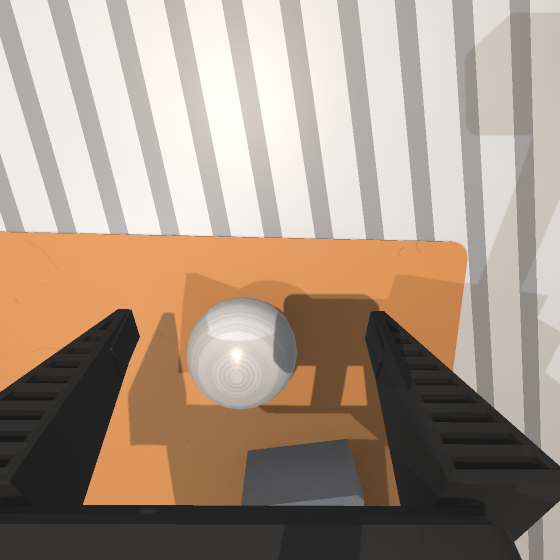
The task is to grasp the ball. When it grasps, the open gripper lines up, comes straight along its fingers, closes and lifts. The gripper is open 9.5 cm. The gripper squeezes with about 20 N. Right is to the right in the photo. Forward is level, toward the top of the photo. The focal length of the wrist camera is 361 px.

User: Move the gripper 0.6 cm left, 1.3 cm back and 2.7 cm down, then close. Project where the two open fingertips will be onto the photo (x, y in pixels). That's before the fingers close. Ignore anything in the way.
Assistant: [147, 330] and [340, 332]

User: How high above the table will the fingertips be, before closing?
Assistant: 1.4 cm

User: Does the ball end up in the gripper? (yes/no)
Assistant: yes
